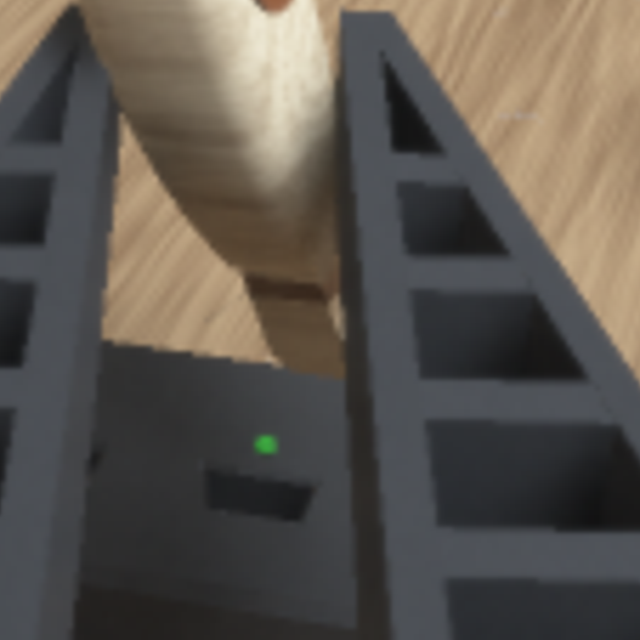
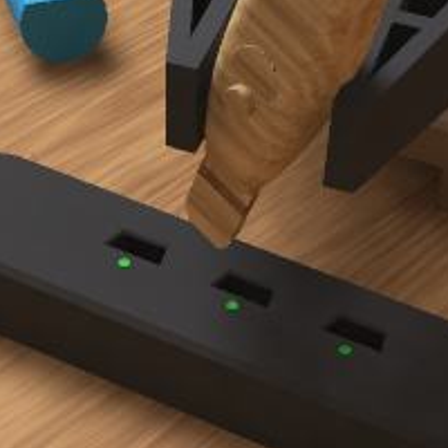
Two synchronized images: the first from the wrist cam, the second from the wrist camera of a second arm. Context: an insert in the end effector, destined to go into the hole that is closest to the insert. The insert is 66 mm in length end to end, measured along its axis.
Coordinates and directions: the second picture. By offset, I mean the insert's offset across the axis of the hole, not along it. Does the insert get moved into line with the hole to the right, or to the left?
right

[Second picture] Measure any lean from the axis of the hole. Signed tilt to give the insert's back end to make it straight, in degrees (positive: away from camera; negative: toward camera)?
+8°

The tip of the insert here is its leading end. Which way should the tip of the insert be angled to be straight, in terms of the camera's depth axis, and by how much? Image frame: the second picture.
Toward the camera, 8°

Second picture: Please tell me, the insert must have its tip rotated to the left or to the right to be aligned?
To the right.

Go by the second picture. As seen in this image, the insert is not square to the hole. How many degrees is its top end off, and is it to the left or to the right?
16 degrees, to the right

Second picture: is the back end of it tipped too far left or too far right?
right

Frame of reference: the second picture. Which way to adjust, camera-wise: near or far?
Far.

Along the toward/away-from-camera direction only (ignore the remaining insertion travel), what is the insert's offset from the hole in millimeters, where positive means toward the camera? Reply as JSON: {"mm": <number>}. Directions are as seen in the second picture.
{"mm": 1.7}

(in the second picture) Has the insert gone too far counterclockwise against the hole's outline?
No

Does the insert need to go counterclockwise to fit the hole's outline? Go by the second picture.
Yes
